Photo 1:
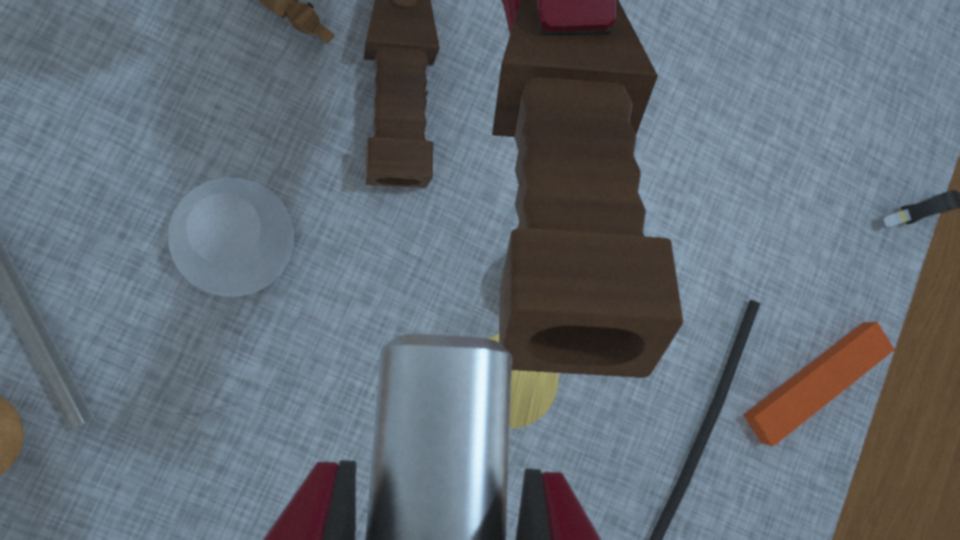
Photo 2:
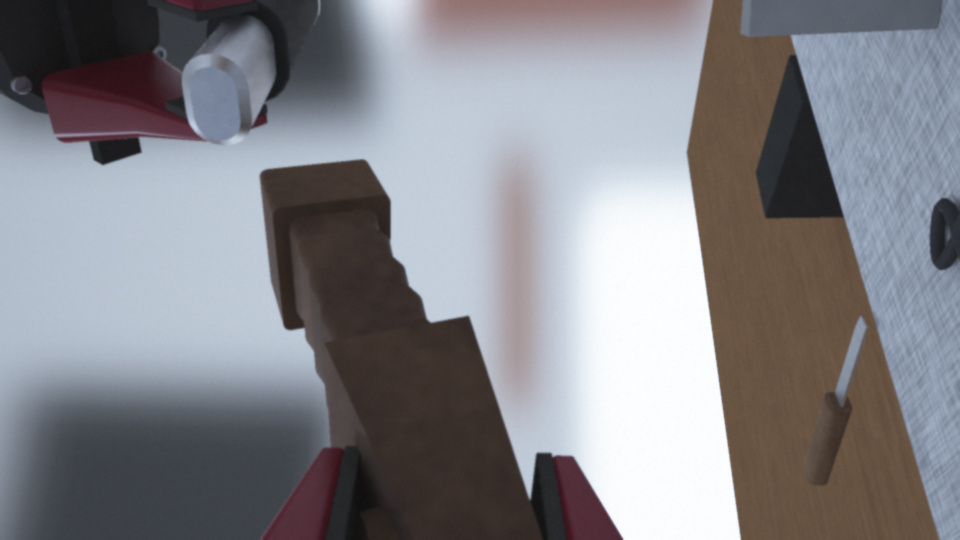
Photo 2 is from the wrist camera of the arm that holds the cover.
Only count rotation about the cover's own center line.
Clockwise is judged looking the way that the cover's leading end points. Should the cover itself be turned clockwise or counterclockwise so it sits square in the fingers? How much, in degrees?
counterclockwise, 0.3°
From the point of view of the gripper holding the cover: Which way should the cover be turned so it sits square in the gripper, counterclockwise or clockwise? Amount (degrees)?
counterclockwise, 0.3°
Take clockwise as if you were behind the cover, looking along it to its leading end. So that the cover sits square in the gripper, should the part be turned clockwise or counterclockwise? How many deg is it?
counterclockwise, 0.3°
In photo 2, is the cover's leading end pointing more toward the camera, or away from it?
away
